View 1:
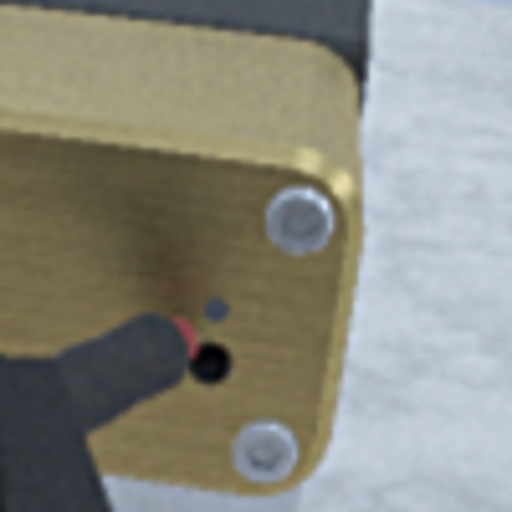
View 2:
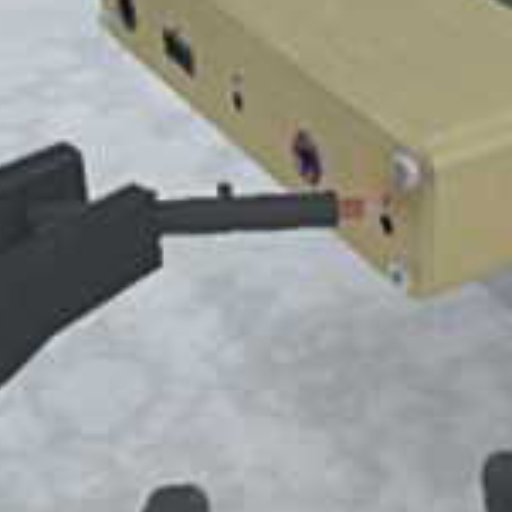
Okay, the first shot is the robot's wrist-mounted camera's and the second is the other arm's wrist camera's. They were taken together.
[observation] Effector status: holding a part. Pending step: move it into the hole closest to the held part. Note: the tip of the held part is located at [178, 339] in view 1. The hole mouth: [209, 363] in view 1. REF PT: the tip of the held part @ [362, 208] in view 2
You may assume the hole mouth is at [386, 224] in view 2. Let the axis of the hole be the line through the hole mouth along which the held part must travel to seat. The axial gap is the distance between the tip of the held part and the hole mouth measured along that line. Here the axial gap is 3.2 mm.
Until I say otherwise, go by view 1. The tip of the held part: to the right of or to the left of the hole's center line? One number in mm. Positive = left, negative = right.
+2.9
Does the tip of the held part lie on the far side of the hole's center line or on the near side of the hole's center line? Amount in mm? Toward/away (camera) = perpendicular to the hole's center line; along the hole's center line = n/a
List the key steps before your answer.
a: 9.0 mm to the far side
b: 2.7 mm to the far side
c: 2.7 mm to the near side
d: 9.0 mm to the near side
View 1: tip at [178, 339], hole at [209, 363]
View 2: tip at [362, 208], hole at [386, 224]
Let g be the gap along the axis, d the offset away from view 1's camera, and s the offset to the right in view 1
s ≈ -2.9 mm
In view 1 it looks -1.4 mm out along the axis: 0.37 g + 0.93 d + 0.02 s = -1.4
In view 2 it looks 2.9 mm out along the axis: 0.88 g + 0.33 d - 0.35 s = 2.9
Solving: g = 3.2 mm, d = -2.7 mm
Answer: c
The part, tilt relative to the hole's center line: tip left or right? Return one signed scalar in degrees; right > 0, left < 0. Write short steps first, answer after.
Tip at [178, 339]
10 mm back along its center line: [121, 369]
If it were straight, that would be at [166, 386]
The difference has a component of 48.5 px left
At about 13.2 px/mm, that's 48.5 / 13.2 = 3.7 mm
Its tail end leans asin(3.7 / 10) = 22° that way, so its tip points right
Answer: +22
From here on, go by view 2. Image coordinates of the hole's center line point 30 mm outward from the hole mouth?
[226, 279]
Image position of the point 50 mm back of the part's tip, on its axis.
[54, 223]
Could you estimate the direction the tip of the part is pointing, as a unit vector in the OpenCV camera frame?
[0.99, -0.05, 0.16]
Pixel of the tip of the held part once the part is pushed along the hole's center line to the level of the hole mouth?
[378, 202]
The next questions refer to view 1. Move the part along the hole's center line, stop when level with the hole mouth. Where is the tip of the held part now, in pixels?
[182, 326]
